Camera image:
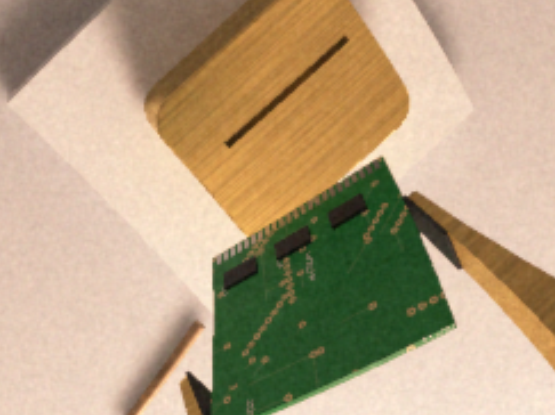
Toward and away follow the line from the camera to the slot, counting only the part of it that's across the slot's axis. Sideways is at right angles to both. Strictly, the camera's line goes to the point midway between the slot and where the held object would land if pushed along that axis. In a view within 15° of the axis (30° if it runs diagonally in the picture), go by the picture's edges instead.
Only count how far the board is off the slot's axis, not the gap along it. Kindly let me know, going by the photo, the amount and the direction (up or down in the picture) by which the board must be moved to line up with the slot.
Up, 23.7 mm
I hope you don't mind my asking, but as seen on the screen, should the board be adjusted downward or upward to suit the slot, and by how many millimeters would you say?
Upward, 23.7 mm
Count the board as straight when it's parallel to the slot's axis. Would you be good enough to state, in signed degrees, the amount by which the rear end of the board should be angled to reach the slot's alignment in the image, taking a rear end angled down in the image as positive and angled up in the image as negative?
-17°
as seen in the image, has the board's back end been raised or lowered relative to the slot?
it's been lowered.
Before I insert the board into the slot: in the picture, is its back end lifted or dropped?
Dropped
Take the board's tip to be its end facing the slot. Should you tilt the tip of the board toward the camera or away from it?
toward
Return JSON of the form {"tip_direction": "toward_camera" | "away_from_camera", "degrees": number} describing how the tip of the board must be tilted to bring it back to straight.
{"tip_direction": "toward_camera", "degrees": 5}
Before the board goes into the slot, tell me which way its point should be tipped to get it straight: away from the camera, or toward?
Toward
